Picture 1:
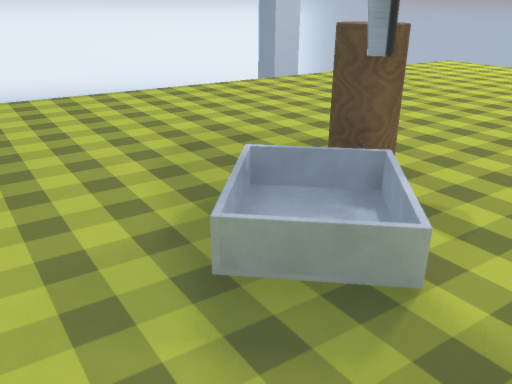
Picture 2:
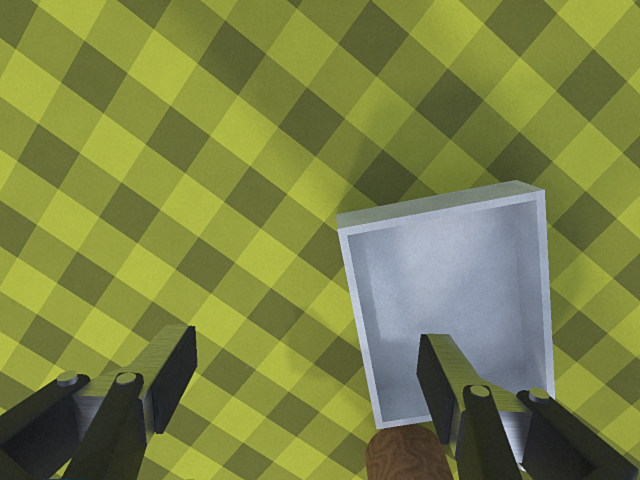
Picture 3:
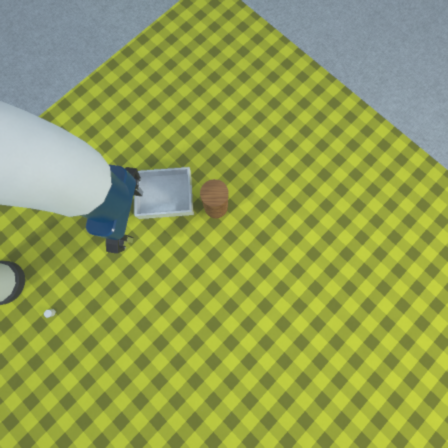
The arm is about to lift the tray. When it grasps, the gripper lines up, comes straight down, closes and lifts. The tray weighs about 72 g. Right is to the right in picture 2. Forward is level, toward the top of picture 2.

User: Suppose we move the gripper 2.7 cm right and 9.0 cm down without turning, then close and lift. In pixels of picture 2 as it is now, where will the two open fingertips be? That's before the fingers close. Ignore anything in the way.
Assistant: [294, 258] and [432, 263]

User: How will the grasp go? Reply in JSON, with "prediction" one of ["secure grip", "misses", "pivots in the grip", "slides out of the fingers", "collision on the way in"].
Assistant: {"prediction": "secure grip"}

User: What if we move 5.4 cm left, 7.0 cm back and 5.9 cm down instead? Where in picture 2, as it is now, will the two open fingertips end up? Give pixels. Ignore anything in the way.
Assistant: [137, 403] and [280, 409]

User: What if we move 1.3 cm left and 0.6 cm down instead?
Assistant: [165, 337] and [378, 344]
